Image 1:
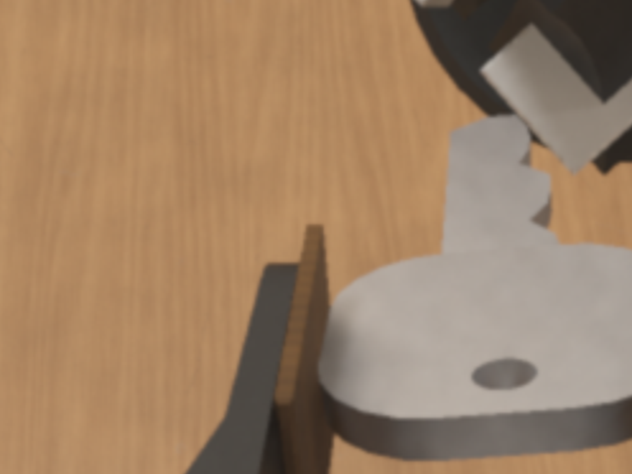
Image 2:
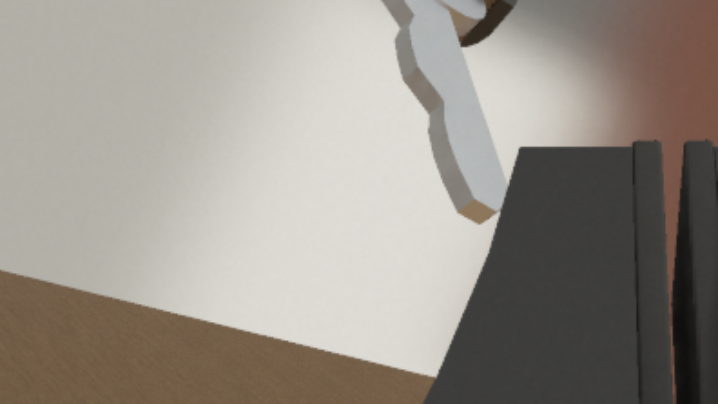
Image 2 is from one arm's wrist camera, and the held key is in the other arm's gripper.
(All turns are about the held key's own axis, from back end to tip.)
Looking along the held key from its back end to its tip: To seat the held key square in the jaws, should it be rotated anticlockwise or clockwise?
Clockwise
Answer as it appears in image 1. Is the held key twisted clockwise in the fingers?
No
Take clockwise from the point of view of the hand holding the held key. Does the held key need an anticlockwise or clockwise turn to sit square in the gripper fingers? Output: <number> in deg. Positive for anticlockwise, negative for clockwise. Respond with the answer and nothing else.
-4
